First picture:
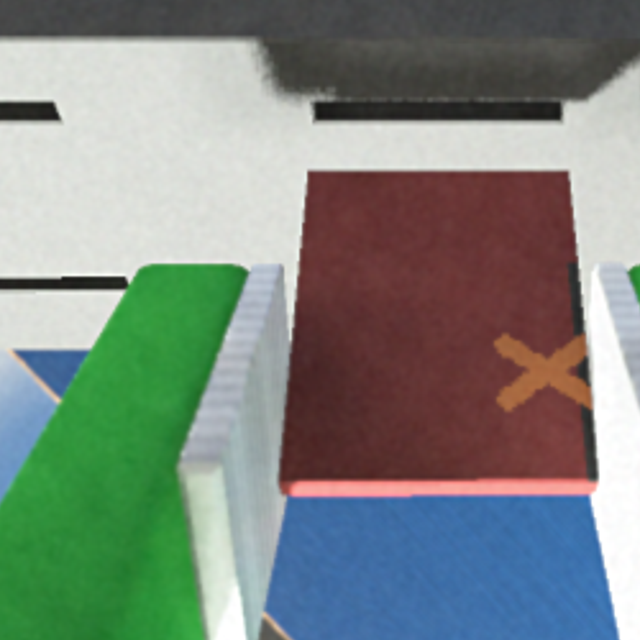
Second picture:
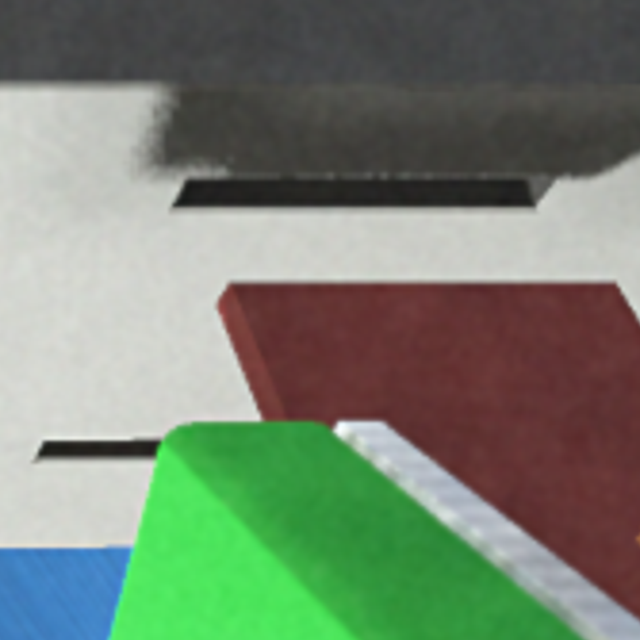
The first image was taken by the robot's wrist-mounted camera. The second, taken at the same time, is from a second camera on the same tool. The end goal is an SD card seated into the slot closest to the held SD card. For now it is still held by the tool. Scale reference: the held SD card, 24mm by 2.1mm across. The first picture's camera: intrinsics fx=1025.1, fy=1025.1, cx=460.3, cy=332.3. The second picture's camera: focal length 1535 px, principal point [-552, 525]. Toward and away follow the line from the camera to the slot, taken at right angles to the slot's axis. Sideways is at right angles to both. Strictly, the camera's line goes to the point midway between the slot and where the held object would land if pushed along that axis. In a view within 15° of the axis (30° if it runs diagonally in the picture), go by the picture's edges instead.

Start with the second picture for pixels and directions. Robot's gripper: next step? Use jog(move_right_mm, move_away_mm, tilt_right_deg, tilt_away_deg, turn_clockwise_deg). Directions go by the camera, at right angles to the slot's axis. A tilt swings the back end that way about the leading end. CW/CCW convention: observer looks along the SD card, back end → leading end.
jog(0.0, 0.1, 0, 0, 0)
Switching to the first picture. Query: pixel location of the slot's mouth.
[439, 113]
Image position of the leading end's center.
[438, 176]
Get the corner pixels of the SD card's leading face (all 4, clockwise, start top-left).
[307, 168], [569, 168], [566, 184], [310, 183]
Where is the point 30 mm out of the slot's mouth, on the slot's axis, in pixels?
[441, 372]
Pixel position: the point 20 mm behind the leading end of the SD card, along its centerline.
[439, 356]
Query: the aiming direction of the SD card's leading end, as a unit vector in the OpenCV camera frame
[-0.01, -0.82, 0.57]
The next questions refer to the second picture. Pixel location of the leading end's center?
[412, 290]
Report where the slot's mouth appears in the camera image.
[364, 196]
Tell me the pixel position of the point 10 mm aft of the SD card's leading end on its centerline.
[476, 416]
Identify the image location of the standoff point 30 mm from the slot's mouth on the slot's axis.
[563, 583]
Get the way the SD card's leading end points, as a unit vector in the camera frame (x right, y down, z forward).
[-0.01, -0.82, 0.57]
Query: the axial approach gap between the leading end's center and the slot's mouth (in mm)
8
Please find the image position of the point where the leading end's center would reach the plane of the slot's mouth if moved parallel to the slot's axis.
[364, 195]
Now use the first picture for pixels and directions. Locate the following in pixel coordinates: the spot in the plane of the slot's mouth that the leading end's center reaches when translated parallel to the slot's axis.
[438, 112]
